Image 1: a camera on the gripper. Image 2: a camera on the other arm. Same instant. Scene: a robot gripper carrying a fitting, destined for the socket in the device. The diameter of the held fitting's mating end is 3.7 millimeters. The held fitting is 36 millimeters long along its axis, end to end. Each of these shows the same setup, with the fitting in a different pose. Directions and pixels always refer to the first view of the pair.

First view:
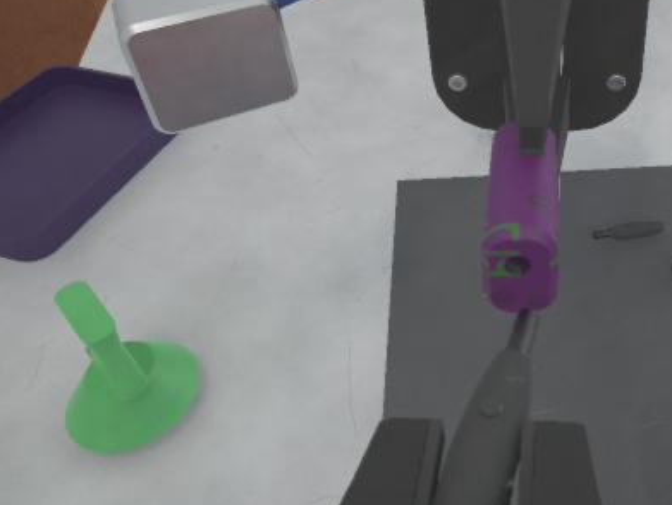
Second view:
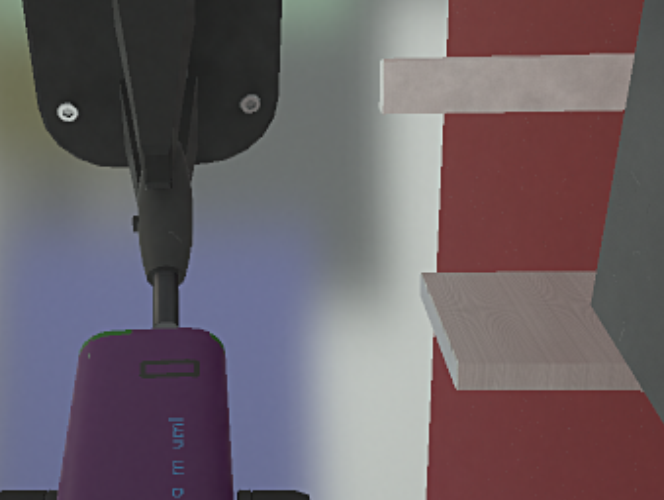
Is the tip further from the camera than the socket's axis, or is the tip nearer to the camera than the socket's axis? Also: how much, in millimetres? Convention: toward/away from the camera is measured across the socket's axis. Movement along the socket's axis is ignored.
further, 4.0 mm

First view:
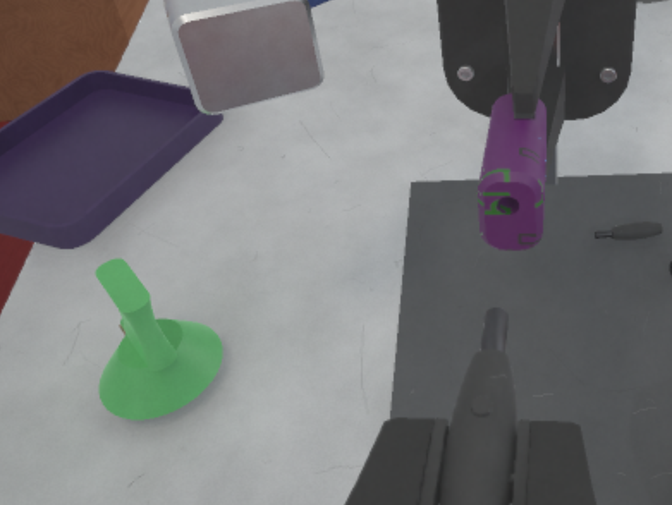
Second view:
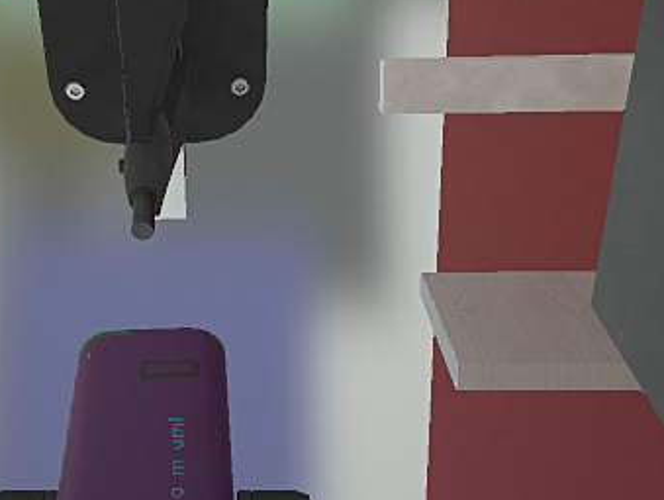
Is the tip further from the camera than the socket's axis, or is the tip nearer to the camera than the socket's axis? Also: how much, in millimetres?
0.0 mm

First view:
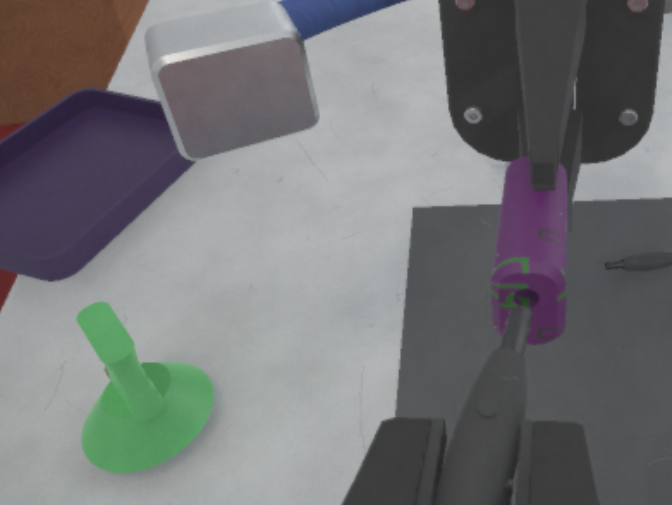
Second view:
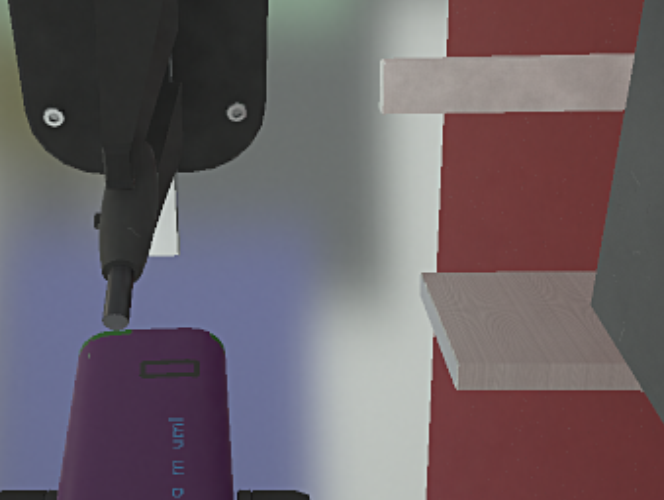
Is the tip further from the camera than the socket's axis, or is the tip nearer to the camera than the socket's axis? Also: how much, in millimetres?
nearer, 2.6 mm

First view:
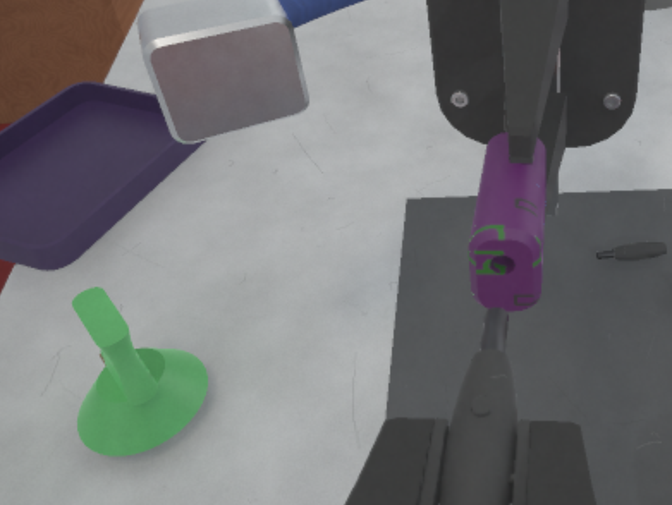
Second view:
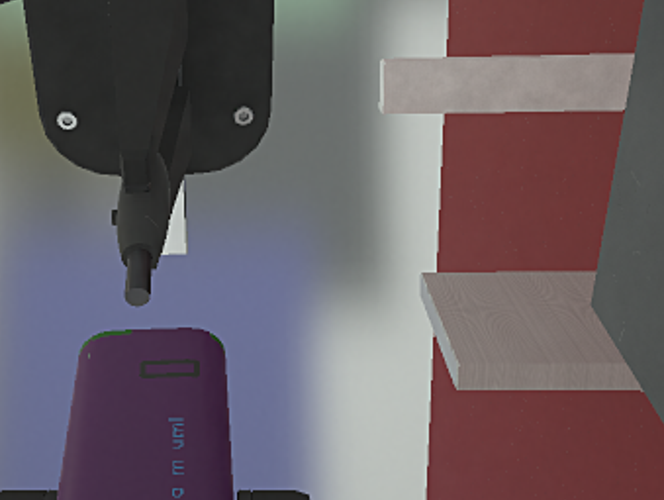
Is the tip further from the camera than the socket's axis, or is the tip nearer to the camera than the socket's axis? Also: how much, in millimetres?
0.0 mm

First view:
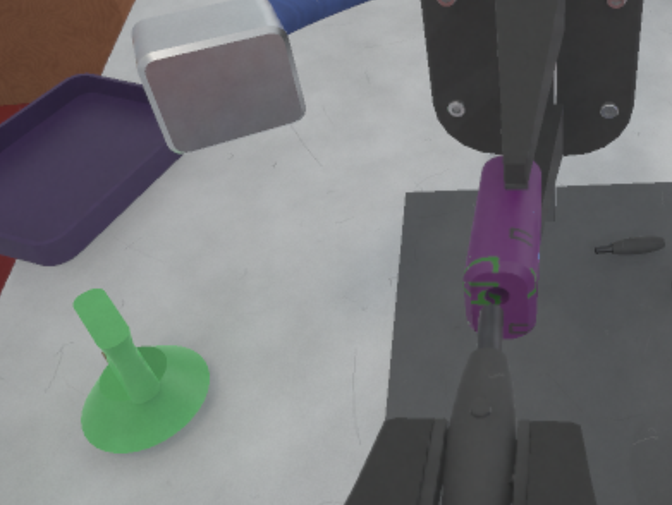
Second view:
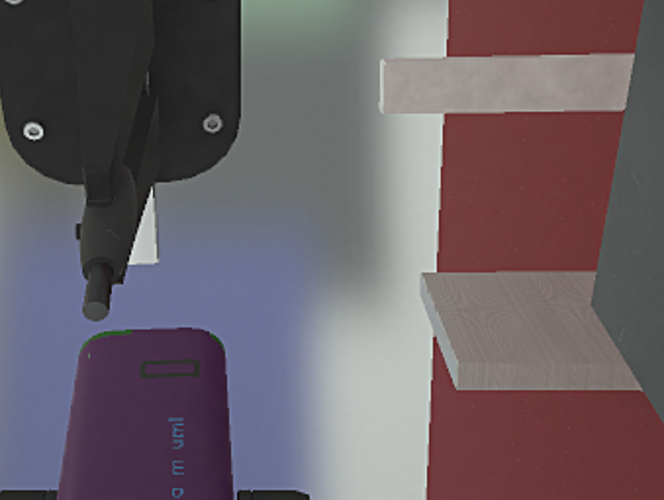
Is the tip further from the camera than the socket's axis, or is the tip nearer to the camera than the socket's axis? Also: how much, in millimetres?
nearer, 5.6 mm
